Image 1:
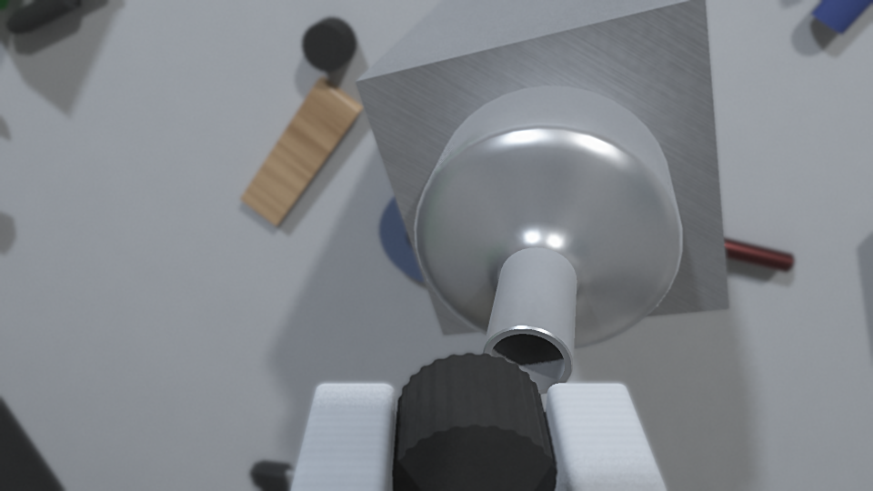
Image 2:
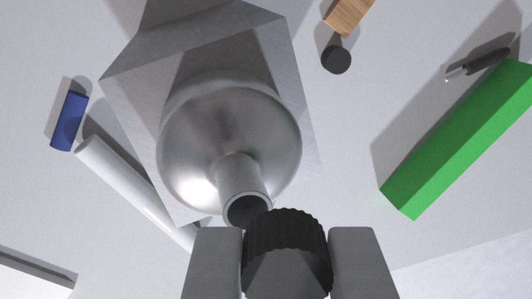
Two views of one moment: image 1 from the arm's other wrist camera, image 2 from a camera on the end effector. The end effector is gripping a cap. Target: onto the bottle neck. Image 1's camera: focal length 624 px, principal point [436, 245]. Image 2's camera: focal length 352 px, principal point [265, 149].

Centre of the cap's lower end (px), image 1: [469, 409]
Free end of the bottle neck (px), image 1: [526, 363]
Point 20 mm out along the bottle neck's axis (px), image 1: [510, 488]
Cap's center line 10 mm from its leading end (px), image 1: [473, 476]
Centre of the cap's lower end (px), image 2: [284, 240]
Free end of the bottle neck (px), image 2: [248, 212]
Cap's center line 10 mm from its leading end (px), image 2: [286, 277]
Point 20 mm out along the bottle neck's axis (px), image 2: [266, 275]
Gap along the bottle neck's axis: 10.4 mm
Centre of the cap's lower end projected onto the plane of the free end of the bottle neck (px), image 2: [273, 211]
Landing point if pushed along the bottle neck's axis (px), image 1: [482, 353]

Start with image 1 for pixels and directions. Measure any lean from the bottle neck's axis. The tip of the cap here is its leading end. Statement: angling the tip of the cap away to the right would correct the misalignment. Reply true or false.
true

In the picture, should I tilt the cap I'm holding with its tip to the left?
No

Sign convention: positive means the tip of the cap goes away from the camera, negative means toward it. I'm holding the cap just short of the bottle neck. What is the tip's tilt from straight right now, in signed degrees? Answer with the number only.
4

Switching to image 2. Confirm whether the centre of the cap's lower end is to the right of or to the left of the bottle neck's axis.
Right

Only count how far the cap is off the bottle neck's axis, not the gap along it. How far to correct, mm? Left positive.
5.7 mm
